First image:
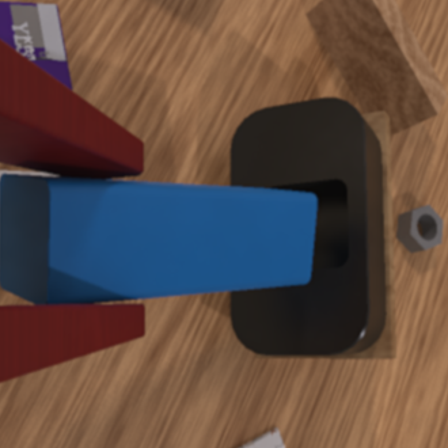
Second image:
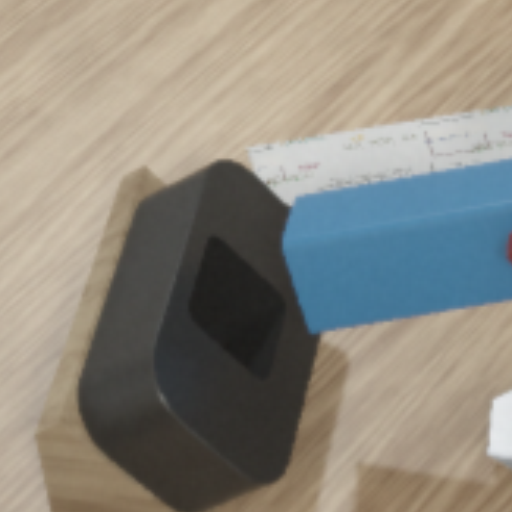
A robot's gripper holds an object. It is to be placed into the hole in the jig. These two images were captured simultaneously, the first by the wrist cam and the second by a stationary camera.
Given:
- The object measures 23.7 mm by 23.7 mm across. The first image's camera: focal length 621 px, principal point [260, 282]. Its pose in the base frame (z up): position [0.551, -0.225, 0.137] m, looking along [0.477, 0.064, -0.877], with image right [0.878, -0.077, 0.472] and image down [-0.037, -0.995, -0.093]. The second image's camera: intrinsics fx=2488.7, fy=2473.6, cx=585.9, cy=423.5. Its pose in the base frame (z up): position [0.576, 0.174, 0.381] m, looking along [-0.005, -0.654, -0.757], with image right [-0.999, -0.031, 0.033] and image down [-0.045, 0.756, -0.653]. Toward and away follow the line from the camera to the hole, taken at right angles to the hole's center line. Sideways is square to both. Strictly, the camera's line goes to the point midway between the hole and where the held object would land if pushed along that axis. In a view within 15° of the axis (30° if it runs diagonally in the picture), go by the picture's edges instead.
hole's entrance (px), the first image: [305, 225]
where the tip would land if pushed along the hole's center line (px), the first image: [303, 244]
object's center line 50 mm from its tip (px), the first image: [117, 236]
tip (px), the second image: [303, 264]
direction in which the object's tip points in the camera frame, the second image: [-0.98, 0.16, 0.15]
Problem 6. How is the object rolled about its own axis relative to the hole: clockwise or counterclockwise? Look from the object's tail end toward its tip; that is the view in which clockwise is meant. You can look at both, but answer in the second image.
clockwise
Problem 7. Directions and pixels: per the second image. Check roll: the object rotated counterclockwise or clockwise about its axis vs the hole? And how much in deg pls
clockwise, 13°
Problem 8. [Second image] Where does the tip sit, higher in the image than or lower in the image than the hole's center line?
higher
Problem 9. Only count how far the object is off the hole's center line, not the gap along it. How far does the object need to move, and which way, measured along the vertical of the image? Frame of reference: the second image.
2.5 mm toward the bottom
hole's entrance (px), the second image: [238, 307]
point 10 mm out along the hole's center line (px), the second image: [272, 292]
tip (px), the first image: [281, 234]
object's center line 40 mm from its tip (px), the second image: [483, 233]
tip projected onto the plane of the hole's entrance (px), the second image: [245, 292]
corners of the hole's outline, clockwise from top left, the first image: [264, 187], [347, 177], [349, 267], [264, 272]
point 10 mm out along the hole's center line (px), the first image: [293, 219]
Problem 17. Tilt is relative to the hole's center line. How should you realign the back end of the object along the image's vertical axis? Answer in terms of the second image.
Tilt it up
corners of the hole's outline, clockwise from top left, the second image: [210, 229], [289, 301], [266, 386], [185, 314]
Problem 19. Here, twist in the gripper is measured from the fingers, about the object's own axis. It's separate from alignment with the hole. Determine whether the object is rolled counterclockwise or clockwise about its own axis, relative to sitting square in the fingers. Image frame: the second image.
clockwise
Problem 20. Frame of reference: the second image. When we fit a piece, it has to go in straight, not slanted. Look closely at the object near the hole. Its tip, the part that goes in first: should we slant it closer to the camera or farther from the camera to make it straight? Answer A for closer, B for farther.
B
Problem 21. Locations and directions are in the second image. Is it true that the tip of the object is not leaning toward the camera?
No
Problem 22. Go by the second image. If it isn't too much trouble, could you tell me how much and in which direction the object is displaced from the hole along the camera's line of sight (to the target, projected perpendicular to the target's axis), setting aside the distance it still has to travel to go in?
4.9 mm away from the camera
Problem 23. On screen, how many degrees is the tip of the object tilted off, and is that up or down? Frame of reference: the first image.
17°, up
